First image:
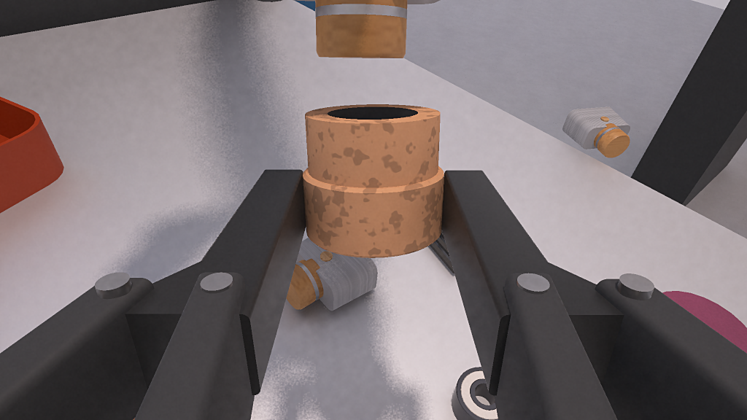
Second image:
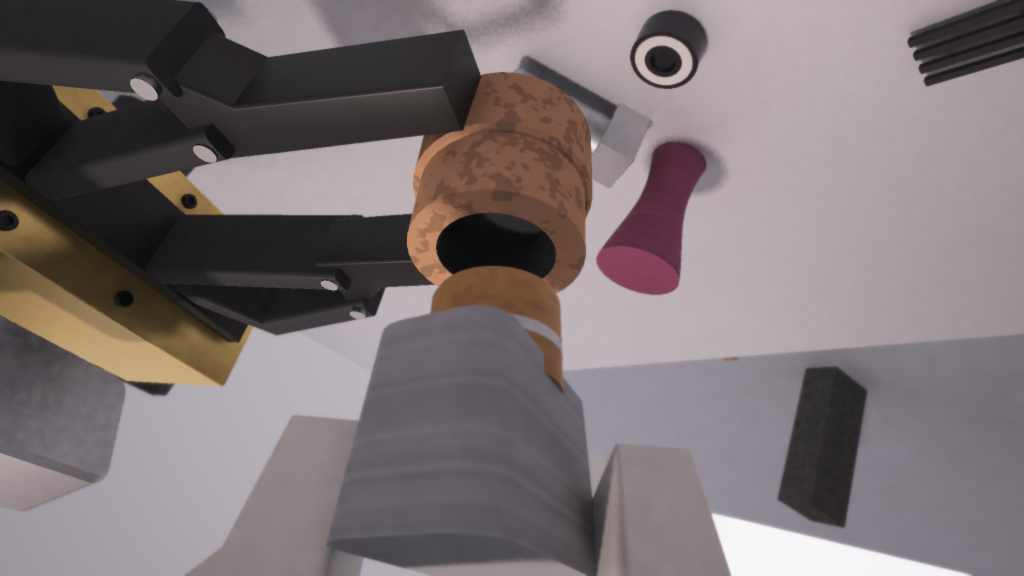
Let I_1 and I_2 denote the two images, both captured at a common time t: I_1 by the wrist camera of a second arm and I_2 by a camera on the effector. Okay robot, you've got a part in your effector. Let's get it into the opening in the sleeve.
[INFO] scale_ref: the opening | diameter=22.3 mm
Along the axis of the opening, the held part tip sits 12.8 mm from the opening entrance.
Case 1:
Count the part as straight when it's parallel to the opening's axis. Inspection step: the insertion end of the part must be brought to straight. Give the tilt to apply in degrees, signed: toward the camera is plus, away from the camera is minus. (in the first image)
-2°
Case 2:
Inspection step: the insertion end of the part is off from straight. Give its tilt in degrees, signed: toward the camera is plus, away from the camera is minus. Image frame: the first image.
2°
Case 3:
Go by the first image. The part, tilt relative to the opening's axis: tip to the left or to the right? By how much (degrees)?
left, 1°
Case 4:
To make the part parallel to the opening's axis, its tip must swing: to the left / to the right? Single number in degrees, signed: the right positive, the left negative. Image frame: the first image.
+1
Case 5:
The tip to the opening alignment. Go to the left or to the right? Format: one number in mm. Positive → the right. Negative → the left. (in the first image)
+2.6
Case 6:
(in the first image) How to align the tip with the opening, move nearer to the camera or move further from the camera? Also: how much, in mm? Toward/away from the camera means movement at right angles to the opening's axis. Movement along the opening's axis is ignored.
nearer, 2.1 mm
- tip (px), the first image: [361, 57]
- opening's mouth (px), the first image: [372, 112]
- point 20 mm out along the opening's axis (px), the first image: [371, 24]
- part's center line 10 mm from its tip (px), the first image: [361, 12]
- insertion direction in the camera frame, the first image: [0.01, 0.94, 0.34]
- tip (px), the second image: [496, 302]
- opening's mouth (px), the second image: [495, 254]
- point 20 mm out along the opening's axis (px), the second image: [485, 349]
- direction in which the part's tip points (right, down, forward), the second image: [0.03, -0.82, 0.57]
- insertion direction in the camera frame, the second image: [0.07, -0.81, 0.58]
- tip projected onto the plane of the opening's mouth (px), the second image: [502, 244]
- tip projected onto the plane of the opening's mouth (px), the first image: [362, 111]
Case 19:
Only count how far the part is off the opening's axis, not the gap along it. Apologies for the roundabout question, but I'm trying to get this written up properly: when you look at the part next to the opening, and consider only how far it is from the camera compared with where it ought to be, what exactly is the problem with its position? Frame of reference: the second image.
It's too close to the camera
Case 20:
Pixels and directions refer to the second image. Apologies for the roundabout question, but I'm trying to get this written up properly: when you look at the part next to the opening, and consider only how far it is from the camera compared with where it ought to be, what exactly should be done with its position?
Move it farther from the camera
